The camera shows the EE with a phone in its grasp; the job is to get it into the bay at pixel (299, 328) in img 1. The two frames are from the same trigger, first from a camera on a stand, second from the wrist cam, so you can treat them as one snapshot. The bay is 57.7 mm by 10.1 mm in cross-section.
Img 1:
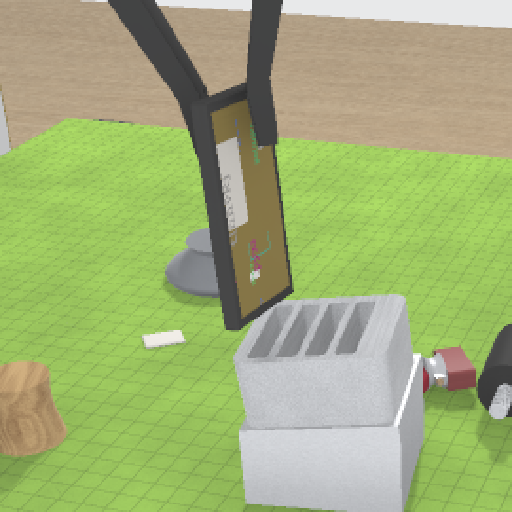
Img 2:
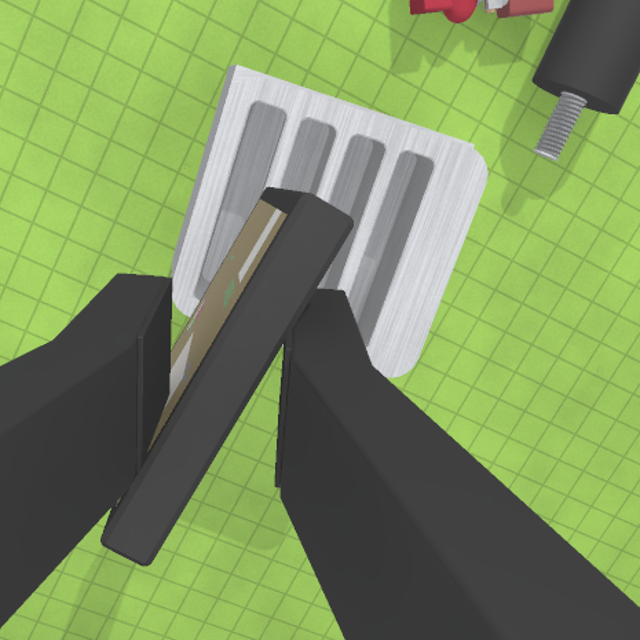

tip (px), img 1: [260, 311]
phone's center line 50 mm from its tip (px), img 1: [245, 206]
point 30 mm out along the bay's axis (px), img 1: [288, 272]
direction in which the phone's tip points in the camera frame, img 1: [0.08, 0.90, 0.42]
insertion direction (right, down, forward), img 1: [0.13, 0.85, 0.51]
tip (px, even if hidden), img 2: [226, 285]
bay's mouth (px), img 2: [287, 223]
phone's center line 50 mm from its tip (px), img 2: [225, 319]
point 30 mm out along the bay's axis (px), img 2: [289, 241]
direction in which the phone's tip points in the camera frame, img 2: [-0.05, -0.16, 0.99]
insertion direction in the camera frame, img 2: [0.00, -0.25, 0.97]
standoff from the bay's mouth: 18.7 mm
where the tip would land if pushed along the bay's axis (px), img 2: [230, 270]
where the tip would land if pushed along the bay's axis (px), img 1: [267, 346]
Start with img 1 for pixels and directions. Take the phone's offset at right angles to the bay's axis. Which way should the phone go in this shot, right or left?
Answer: It should go right.
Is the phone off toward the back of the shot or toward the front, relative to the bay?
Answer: Toward the front
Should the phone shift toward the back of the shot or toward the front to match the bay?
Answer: Toward the back
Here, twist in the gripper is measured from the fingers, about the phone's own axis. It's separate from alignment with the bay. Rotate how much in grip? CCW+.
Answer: +26.3°
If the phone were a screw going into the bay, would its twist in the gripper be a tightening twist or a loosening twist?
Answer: It would be a tightening twist of 26.3 degrees.
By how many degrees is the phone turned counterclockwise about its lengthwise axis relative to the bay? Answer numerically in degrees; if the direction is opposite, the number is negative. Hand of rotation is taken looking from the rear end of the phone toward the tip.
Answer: -12.9
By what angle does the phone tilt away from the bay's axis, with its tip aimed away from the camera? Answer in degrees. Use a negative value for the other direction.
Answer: -5.3
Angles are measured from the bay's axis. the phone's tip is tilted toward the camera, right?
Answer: yes
